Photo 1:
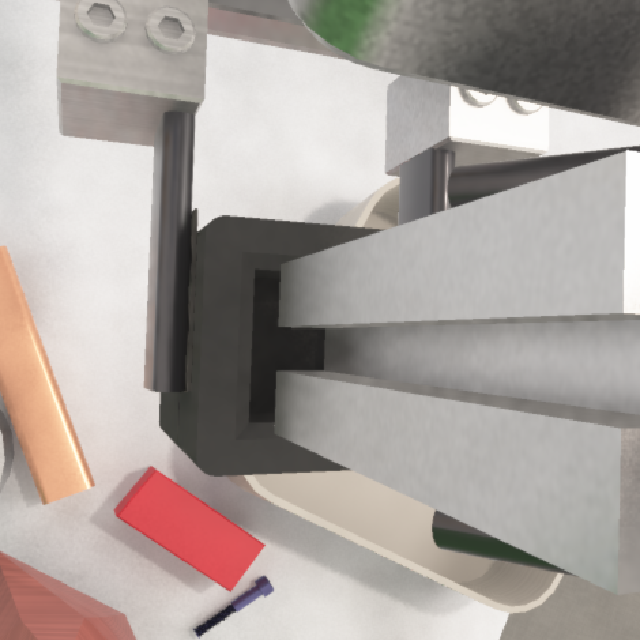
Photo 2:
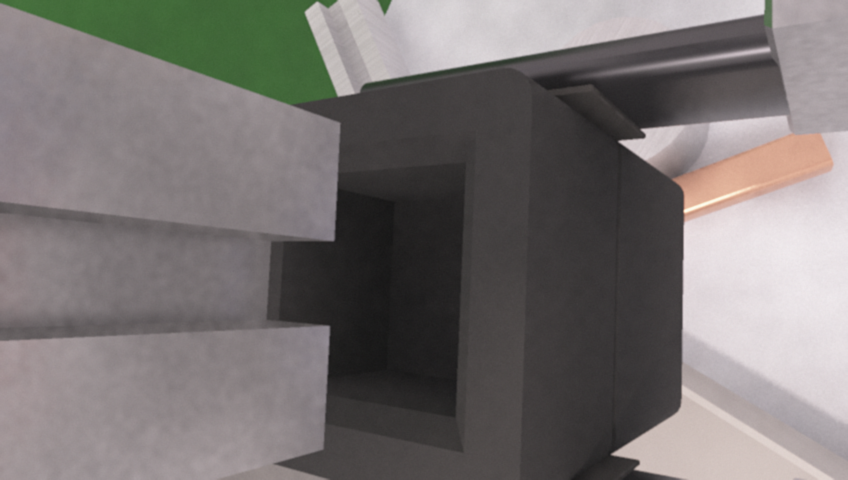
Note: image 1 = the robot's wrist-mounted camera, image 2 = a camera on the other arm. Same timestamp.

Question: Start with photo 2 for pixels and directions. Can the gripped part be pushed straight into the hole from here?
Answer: Yes. It's lined up and straight, so push it straight in.
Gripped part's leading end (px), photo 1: [360, 350]
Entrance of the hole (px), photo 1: [332, 347]
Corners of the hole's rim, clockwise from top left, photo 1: [257, 267], [405, 277], [401, 421], [251, 424]
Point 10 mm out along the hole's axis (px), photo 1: [353, 348]
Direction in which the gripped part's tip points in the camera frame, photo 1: [-0.48, 0.02, 0.88]
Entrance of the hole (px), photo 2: [347, 283]
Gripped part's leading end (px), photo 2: [225, 278]
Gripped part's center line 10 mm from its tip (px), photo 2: [82, 273]
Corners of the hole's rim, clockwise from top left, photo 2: [272, 173], [453, 157], [442, 421], [259, 387]
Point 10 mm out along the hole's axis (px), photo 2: [258, 279]
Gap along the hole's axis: 13 mm
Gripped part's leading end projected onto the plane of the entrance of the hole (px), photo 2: [345, 283]
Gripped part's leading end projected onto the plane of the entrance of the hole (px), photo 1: [332, 349]
